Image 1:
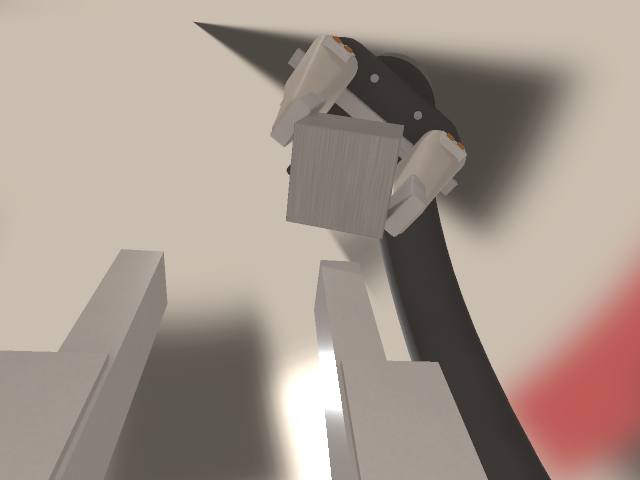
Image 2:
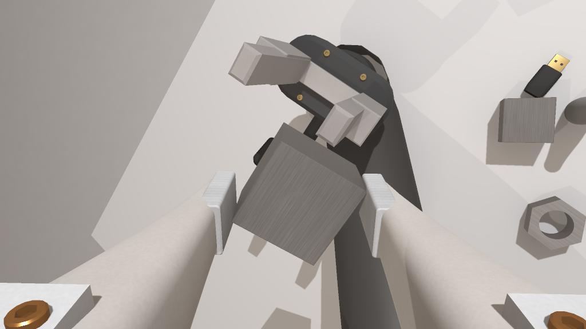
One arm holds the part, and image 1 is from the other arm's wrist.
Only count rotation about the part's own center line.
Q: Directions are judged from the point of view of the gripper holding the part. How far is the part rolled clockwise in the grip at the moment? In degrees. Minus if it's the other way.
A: +31
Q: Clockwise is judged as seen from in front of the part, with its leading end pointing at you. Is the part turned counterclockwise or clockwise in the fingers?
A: counterclockwise
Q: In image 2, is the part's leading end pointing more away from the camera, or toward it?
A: away
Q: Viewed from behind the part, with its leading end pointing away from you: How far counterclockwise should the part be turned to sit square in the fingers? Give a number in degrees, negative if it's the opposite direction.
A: +31
